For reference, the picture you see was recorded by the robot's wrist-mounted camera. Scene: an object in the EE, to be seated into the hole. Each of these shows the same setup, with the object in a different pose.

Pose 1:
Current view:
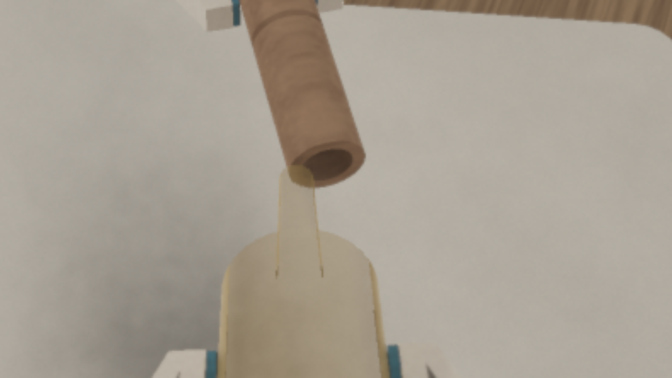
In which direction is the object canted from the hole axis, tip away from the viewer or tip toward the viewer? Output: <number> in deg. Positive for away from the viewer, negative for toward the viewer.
+26

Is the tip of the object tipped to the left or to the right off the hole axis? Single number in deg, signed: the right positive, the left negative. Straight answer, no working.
+7

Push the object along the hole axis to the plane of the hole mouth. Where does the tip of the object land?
(294, 171)

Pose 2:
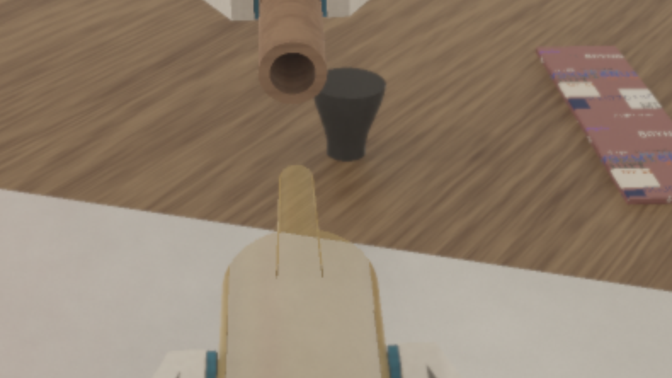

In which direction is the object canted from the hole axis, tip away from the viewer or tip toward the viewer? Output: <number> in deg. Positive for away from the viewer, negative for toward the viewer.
0

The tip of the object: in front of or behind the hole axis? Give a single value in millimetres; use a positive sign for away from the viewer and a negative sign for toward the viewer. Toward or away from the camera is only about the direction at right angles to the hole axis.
0.0

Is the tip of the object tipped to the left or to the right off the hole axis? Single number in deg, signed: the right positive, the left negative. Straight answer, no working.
0

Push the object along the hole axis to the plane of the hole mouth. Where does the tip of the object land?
(292, 73)

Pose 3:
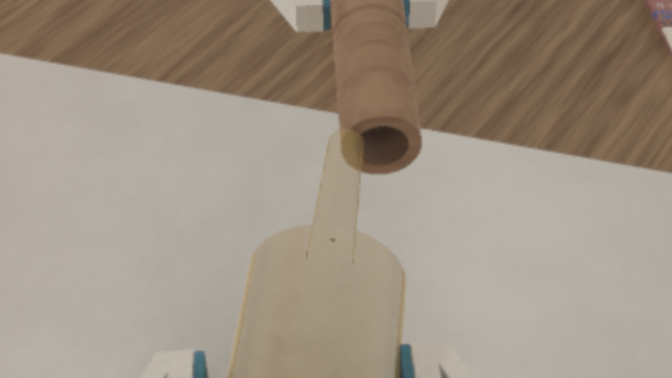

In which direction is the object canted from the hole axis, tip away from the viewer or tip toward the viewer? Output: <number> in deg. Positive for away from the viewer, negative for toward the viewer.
+4

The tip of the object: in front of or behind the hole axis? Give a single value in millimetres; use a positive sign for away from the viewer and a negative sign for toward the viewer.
-1.7

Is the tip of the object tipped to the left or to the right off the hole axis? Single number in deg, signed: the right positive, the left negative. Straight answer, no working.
+8

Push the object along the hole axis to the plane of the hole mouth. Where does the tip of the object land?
(345, 138)

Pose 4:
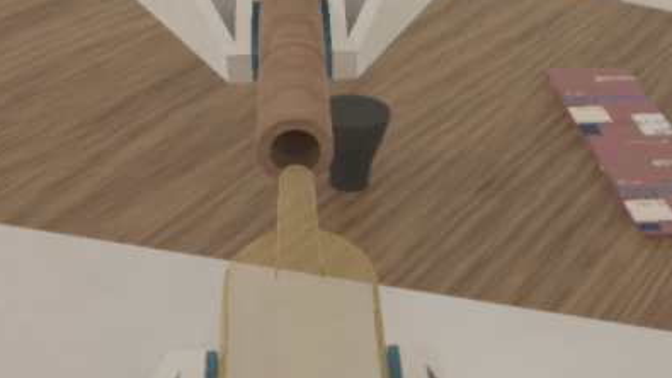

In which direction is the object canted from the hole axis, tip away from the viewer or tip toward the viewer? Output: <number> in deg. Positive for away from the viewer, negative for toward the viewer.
0

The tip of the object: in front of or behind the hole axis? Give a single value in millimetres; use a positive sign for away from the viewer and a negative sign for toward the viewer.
-0.1

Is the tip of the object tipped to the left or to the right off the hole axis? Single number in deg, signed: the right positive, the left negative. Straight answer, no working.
0

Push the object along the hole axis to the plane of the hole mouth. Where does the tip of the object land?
(295, 151)

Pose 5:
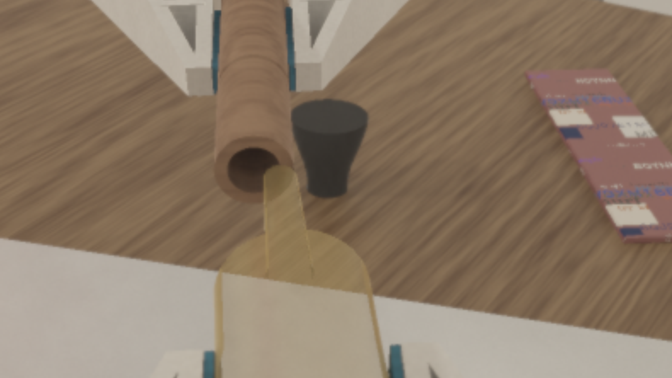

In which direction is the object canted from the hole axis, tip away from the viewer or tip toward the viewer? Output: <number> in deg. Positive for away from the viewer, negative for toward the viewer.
0

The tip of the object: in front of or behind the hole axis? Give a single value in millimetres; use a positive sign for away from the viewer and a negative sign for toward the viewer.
+1.1

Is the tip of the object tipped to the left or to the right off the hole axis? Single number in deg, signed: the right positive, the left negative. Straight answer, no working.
-2

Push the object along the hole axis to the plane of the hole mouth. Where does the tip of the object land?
(280, 178)
